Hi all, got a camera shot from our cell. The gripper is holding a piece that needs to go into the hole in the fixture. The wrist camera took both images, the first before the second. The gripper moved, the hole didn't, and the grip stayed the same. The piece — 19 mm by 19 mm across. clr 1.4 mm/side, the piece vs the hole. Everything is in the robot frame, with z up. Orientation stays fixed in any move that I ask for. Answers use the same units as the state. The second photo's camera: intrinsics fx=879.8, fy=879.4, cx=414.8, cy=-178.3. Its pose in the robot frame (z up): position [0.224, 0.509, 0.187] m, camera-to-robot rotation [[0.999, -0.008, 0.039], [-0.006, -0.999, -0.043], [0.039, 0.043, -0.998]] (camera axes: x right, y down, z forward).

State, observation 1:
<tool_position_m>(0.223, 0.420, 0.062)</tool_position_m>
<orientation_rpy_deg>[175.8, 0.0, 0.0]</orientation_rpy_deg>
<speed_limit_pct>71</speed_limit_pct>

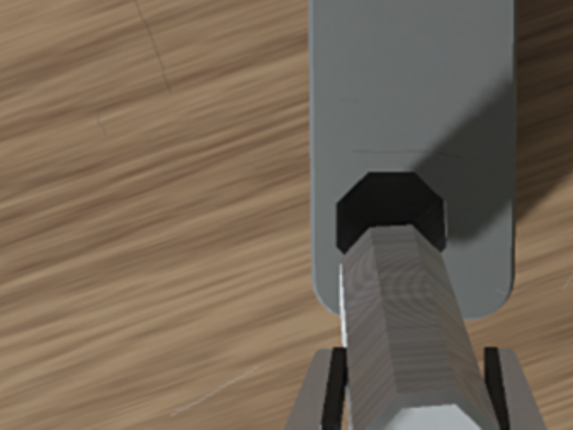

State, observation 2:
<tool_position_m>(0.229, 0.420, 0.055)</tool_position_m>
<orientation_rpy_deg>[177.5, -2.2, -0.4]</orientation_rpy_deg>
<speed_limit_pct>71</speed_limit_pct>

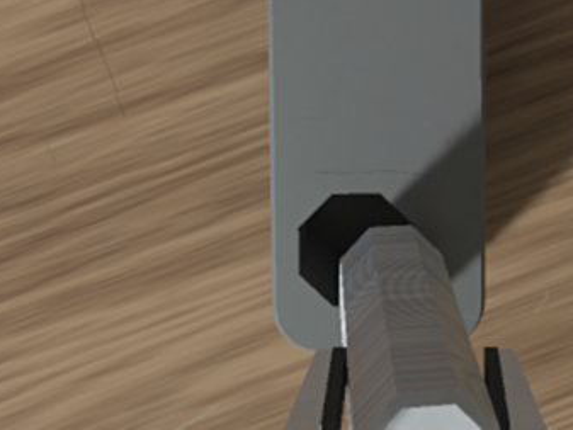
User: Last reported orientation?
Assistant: [177.5, -2.2, -0.4]
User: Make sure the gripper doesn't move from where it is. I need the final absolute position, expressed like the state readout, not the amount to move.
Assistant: (0.229, 0.420, 0.055)
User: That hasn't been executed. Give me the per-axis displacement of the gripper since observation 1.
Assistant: (0.006, 0.000, -0.007)
